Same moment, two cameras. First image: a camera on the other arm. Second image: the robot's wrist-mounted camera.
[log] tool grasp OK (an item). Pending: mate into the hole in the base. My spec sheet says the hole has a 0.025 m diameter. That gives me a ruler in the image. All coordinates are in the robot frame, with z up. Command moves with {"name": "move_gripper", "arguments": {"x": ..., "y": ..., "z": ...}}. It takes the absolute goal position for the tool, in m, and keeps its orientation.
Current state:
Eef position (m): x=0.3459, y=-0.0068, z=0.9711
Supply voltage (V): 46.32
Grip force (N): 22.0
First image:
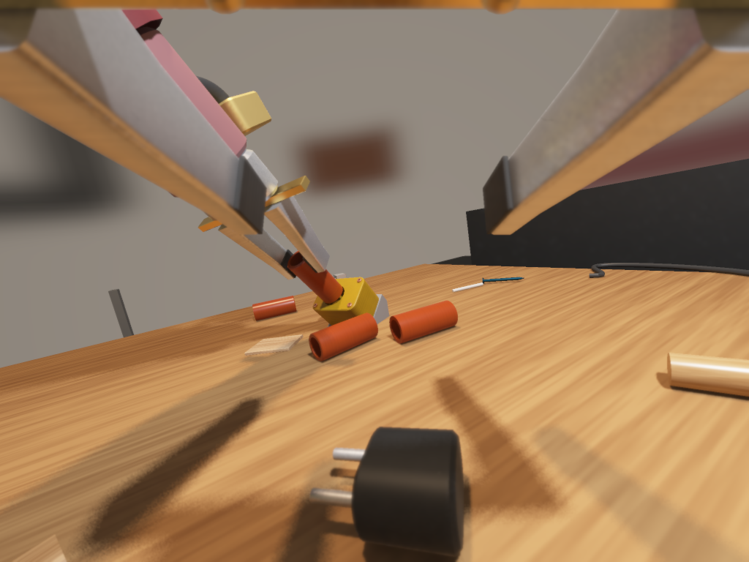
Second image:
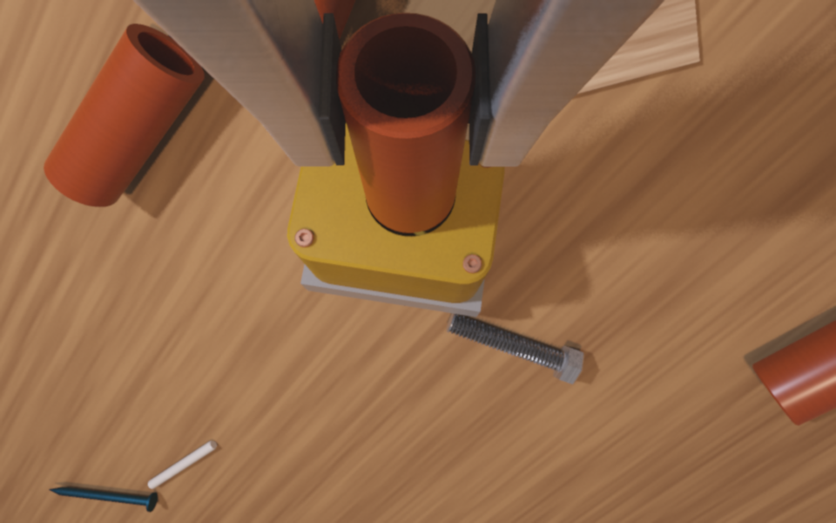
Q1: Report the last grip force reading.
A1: 22.0 N

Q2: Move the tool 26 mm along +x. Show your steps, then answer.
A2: Now at x=0.3459, y=-0.0068, z=0.9711
Move by x=0.0260, y=0.0000, z=0.0000
x: 0.3459 + 0.0260 = 0.3719
y: -0.0068 + 0.0000 = -0.0068
z: 0.9711 + 0.0000 = 0.9711
So: {"name": "move_gripper", "arguments": {"x": 0.3719, "y": -0.0068, "z": 0.9711}}
